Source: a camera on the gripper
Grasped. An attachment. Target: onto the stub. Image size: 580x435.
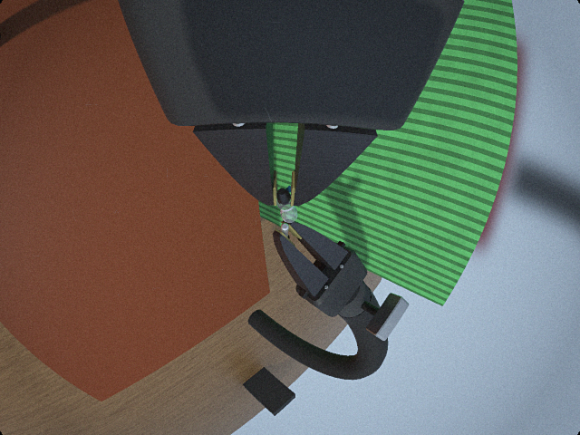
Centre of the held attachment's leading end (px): [289, 215]
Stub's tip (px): [284, 226]
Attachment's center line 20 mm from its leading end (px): [287, 207]
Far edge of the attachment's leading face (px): [290, 208]
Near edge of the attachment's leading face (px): [289, 223]
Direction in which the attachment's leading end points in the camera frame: [0.11, 0.35, 0.93]
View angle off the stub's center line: 19°
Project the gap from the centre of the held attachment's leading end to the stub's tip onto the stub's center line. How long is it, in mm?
Unclear from this far: about 5 to 29 mm. A closer look would settle it.
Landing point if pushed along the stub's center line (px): [288, 224]
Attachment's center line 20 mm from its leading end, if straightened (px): [290, 206]
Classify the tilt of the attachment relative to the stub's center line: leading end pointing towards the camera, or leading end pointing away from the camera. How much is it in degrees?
1° away
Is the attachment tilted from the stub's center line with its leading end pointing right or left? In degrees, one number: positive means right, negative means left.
+8
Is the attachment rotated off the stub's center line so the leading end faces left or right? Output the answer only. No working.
Right
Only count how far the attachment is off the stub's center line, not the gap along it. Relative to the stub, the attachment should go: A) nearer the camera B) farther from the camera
A
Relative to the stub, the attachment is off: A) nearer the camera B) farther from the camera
B
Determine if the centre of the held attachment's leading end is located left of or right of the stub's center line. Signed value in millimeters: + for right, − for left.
+4.1
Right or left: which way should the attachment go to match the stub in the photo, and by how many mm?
Left, 4.1 mm
